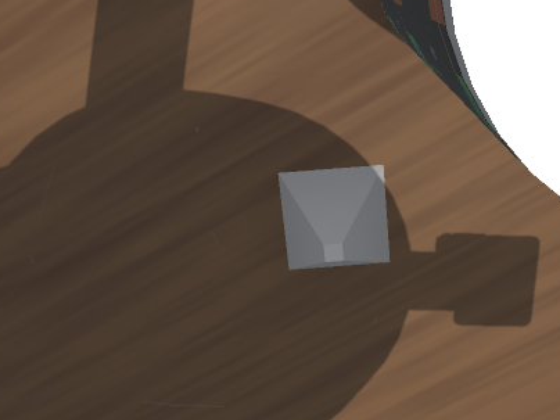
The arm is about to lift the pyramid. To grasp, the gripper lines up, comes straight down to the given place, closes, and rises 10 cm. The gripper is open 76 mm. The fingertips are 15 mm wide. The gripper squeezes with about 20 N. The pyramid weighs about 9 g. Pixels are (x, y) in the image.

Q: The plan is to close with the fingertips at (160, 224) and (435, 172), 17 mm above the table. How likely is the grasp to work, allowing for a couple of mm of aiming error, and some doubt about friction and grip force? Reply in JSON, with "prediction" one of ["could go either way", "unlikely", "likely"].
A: {"prediction": "could go either way"}
